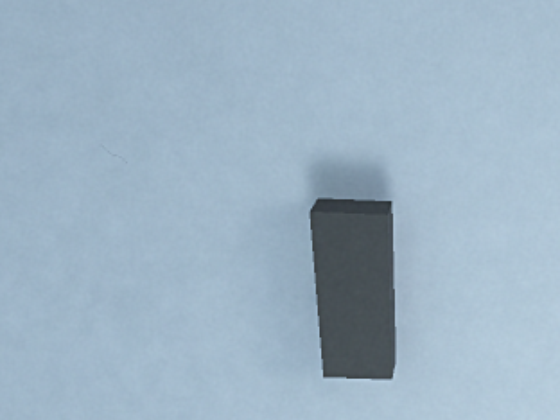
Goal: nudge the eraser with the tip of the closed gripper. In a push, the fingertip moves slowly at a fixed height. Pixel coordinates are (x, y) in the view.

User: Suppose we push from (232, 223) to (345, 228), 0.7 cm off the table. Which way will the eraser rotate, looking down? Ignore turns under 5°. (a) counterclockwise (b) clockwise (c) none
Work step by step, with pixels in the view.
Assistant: In the view, it goes mostly right.
The center of mass is at (356, 292).
The push's line passes above the center of mass.
Pushing right, above the center of mass, turns it clockwise.
Answer: b
